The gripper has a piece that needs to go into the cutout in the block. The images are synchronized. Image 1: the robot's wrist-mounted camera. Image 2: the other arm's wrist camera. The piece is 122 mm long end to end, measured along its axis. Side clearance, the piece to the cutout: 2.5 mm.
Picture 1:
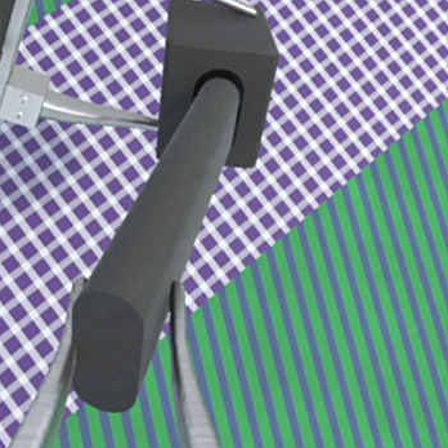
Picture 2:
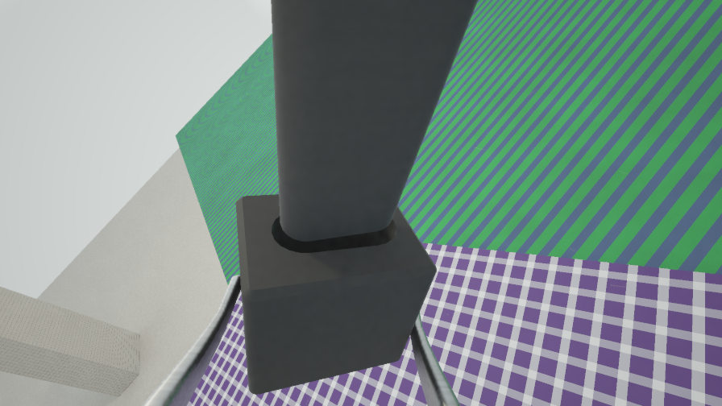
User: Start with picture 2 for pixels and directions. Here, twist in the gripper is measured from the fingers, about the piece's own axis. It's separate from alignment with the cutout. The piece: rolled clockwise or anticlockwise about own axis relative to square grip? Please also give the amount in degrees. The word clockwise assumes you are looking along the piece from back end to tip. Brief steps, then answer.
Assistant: Across its tip, its midline runs from (281, 222) to (390, 208)
Square in the fingers, that would run from (281, 223) to (390, 208)
So it's rolled about 1° clockwise
=> 1° clockwise

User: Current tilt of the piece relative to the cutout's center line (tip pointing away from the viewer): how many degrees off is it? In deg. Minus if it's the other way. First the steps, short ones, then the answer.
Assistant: If it were straight, the piece would be seen about 52° from end-on
It's seen about 37° from end-on
Its back end leans 52 - 37 = 15° toward the viewer, so its tip points away from the viewer
=> 15
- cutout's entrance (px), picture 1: (215, 114)
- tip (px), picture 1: (216, 120)
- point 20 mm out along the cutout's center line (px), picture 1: (218, 140)
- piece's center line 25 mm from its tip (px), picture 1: (202, 148)
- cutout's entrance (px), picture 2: (336, 226)
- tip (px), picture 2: (338, 215)
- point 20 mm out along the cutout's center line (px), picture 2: (344, 173)
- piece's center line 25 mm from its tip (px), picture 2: (348, 157)
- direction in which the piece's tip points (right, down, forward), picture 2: [-0.16, 0.61, 0.78]
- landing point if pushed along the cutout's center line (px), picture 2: (336, 226)
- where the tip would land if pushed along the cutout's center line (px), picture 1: (215, 114)
